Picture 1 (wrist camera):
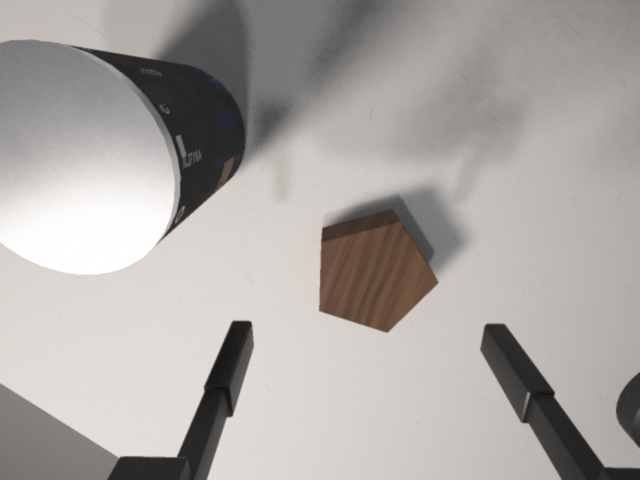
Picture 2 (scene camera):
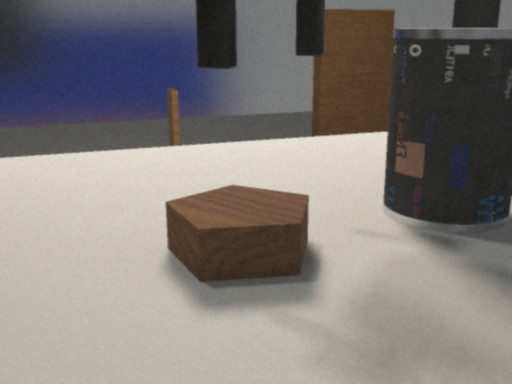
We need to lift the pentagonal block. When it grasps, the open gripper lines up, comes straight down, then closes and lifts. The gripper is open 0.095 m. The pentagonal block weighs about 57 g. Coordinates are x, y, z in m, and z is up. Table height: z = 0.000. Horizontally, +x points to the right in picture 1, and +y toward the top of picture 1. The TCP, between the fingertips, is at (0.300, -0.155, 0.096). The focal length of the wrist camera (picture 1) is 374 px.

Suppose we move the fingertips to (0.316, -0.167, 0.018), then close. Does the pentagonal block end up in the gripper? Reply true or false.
true

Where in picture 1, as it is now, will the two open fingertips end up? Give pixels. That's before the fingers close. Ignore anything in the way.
(304, 275) and (457, 276)

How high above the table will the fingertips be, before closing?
0.018 m

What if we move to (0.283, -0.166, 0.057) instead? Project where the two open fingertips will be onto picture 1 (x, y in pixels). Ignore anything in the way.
(236, 306) and (417, 308)

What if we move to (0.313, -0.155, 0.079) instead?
(289, 312) and (497, 314)

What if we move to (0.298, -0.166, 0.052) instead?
(267, 301) and (444, 303)

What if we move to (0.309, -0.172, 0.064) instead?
(284, 325) and (470, 327)
